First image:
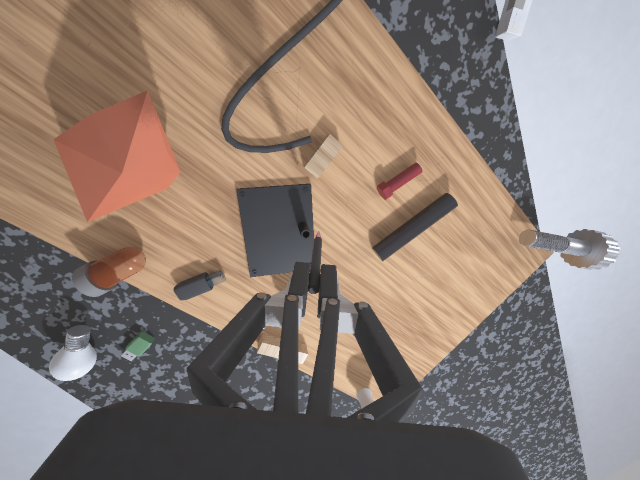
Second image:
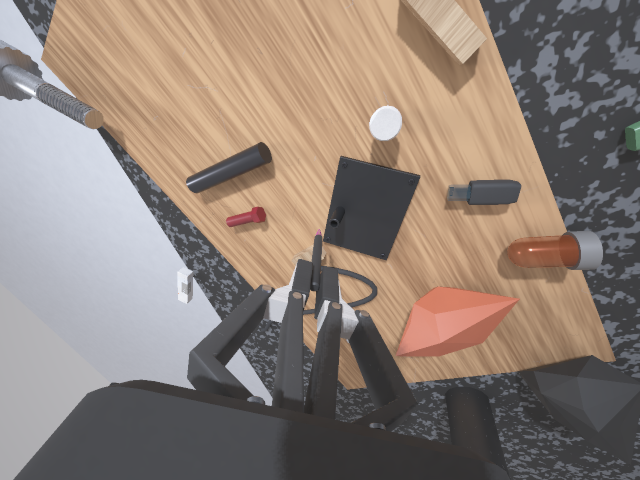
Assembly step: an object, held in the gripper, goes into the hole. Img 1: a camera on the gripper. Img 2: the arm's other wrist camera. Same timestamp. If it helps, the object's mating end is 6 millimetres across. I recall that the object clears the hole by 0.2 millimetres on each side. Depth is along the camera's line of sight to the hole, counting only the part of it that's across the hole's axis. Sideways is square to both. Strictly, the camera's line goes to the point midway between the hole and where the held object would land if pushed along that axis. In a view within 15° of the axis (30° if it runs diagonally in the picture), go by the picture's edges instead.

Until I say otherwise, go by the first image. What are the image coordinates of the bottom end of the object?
(318, 231)
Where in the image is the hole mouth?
(306, 234)
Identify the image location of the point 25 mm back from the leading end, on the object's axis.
(317, 245)
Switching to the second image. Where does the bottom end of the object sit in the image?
(319, 229)
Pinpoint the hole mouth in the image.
(333, 223)
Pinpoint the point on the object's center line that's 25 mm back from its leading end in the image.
(318, 242)
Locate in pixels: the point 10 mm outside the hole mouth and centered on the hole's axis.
(331, 229)
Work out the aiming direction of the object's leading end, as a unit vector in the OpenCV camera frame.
[0.04, -0.46, 0.89]
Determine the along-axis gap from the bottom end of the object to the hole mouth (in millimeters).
8.3
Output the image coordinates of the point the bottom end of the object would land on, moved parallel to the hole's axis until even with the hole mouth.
(321, 224)
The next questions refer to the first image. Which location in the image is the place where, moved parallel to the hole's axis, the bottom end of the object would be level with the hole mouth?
(317, 228)
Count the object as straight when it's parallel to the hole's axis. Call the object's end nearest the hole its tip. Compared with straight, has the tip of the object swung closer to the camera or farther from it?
closer
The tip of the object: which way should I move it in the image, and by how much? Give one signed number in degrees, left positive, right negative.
15°
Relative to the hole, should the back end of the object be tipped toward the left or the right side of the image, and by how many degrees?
Toward the right side, 15 degrees
